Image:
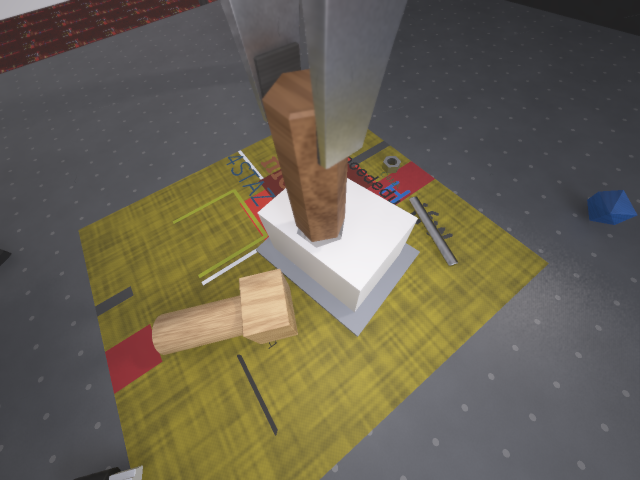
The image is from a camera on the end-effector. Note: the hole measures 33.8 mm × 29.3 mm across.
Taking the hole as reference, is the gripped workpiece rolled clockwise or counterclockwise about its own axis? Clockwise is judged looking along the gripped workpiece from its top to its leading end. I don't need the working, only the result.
Clockwise
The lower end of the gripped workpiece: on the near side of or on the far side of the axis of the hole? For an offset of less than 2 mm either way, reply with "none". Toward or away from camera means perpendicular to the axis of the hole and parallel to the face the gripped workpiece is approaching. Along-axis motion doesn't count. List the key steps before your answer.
Leading end at (320, 222), hole at (321, 225)
Gap along the axis ≈ 9.6 mm
Pushed straight in, it lands at (321, 230)
Its miss has a component of 5.4 px to the near side
Scale that way ≈ 1.29 px/mm
Offset = 5.4 / 1.29 = 4.2 mm
=> Near side
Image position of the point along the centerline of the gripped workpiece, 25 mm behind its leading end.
(318, 196)
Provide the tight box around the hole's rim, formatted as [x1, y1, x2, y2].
[297, 205, 344, 246]
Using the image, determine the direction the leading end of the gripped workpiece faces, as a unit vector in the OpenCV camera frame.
[0.06, 0.49, 0.87]
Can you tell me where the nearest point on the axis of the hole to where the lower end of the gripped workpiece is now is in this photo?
(320, 217)
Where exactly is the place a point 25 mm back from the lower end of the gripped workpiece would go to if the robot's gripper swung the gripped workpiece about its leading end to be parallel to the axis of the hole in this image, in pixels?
(318, 196)
